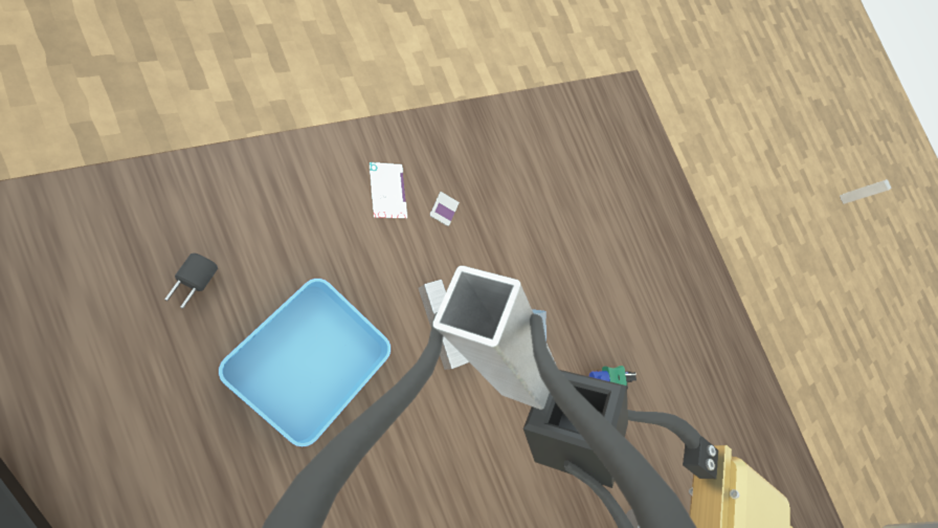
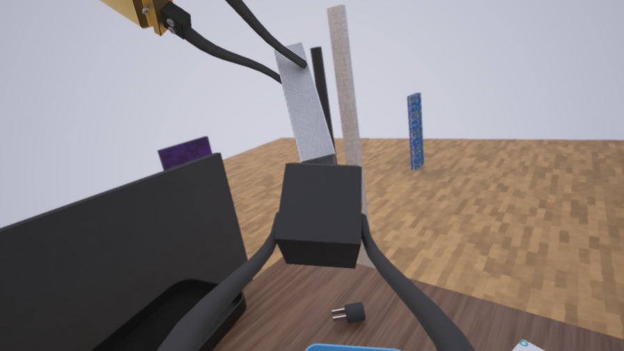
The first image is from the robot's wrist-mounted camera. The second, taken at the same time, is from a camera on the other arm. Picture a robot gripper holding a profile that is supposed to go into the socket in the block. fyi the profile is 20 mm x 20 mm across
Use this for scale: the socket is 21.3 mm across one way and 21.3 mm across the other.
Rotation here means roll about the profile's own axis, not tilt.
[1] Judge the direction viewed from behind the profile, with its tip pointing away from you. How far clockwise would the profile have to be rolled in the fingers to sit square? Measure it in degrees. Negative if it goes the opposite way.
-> -20

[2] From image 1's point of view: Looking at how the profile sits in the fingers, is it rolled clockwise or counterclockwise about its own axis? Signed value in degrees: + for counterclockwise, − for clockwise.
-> -20

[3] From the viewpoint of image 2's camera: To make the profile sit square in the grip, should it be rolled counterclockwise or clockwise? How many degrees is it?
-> clockwise, 20°

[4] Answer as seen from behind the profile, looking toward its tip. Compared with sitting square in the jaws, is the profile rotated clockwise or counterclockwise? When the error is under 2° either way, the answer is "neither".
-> clockwise
